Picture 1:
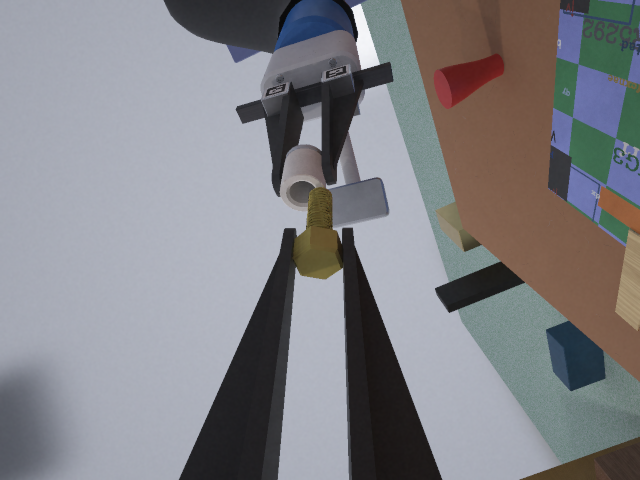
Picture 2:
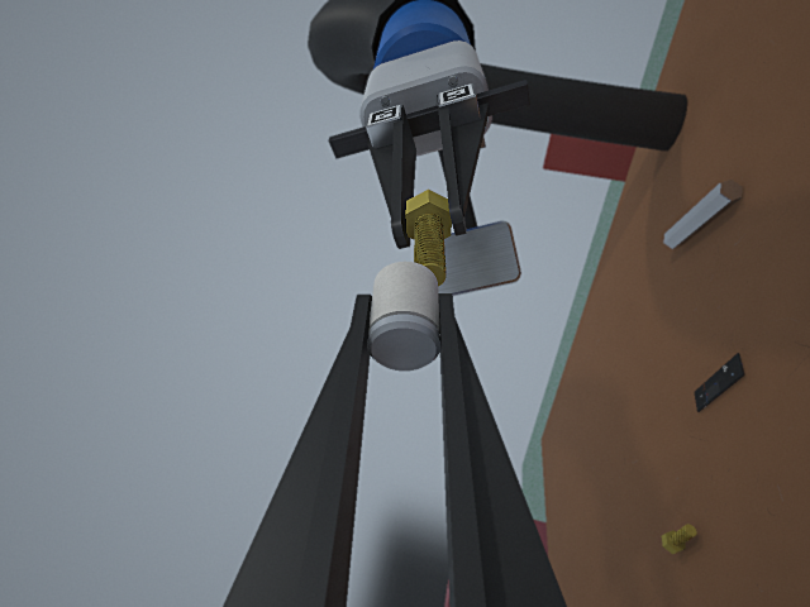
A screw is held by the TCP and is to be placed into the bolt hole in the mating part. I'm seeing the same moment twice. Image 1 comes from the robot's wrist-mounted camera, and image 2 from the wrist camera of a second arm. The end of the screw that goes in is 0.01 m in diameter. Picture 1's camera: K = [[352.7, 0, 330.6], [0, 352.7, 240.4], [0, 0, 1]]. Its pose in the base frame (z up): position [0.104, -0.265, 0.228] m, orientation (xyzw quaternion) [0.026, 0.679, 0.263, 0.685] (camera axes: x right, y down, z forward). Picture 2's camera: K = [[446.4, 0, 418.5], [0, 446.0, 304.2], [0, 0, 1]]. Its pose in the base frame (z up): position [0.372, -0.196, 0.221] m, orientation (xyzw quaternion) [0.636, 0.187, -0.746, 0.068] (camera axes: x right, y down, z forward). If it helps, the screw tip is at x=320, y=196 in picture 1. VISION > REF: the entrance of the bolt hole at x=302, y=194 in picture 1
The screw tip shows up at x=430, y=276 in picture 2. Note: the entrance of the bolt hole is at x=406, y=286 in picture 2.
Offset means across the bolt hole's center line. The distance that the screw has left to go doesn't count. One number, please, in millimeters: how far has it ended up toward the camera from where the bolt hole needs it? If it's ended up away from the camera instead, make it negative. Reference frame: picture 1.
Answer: +1.0 mm
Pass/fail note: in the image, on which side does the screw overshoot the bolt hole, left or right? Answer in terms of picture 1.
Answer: Right
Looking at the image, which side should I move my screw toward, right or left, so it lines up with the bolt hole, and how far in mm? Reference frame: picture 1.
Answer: Left, 7.3 mm
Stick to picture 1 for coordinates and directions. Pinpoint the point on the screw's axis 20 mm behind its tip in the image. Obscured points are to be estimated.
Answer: x=319, y=229
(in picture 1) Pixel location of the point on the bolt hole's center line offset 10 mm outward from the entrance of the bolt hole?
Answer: x=301, y=209
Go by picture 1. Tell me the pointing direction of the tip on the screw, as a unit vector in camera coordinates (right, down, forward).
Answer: [0.00, -0.69, 0.72]
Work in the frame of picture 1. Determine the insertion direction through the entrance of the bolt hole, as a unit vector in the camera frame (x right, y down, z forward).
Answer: [0.00, -0.69, 0.72]
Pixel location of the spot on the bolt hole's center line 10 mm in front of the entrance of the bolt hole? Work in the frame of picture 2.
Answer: x=406, y=265
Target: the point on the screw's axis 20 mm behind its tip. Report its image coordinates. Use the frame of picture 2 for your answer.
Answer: x=429, y=238
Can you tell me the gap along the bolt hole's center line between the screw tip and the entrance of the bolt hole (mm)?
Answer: 2.0
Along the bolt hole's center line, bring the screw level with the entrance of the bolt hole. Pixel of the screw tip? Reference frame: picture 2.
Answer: x=430, y=281
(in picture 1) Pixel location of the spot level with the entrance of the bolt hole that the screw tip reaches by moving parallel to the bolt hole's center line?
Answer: x=320, y=193
